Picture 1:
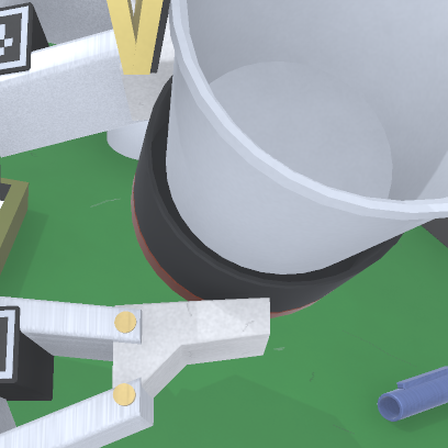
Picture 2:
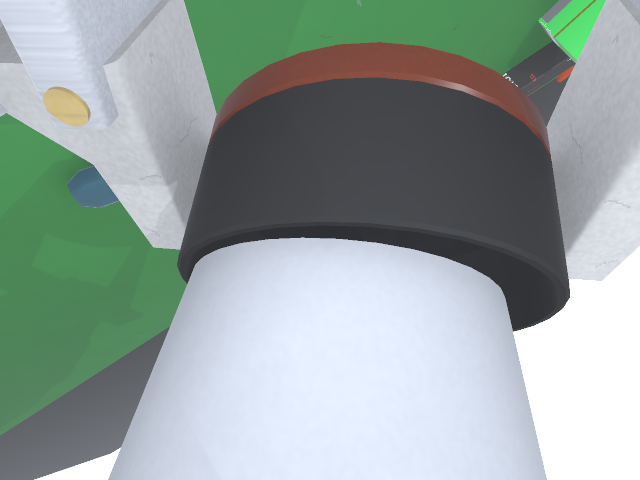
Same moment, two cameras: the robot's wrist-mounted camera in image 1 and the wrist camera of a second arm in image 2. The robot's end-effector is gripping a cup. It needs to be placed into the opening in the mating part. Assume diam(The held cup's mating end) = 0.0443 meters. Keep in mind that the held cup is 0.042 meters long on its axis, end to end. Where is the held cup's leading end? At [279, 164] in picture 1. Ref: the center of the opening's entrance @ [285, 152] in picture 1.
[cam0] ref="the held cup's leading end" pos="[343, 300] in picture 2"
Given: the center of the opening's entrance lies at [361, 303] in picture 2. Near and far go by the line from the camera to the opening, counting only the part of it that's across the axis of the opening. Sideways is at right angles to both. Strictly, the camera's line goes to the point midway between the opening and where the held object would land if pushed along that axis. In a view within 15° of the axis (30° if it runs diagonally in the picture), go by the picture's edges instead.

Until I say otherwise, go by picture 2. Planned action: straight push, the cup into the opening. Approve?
Yes. It's lined up and straight, so push it straight in.
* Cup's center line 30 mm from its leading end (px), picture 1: [356, 57]
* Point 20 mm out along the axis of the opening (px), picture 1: [332, 86]
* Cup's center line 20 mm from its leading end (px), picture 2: [330, 449]
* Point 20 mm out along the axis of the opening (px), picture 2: [351, 449]
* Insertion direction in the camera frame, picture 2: [0.11, -0.91, 0.41]
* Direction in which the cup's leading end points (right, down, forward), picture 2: [0.11, -0.91, 0.41]
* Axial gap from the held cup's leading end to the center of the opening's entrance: 0.2 mm
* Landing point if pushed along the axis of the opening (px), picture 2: [343, 299]
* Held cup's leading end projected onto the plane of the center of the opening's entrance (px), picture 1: [279, 165]
